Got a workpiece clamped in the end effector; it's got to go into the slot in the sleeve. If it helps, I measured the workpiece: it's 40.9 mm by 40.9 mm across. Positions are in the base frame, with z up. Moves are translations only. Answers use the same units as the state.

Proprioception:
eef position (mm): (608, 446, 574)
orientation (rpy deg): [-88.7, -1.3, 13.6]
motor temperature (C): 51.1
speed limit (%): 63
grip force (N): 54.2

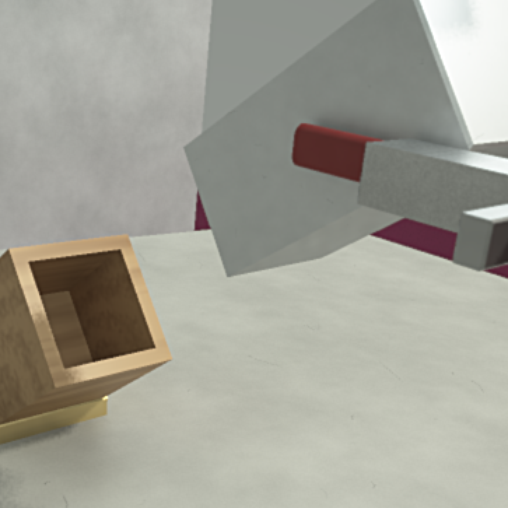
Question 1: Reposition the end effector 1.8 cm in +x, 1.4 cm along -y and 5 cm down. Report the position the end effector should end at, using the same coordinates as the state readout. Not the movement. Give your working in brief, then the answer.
Now at (608, 446, 574)
Move by (18, -14, -50)
x: 608 + 18 = 626
y: 446 - 14 = 432
z: 574 - 50 = 524
So: (626, 432, 524)
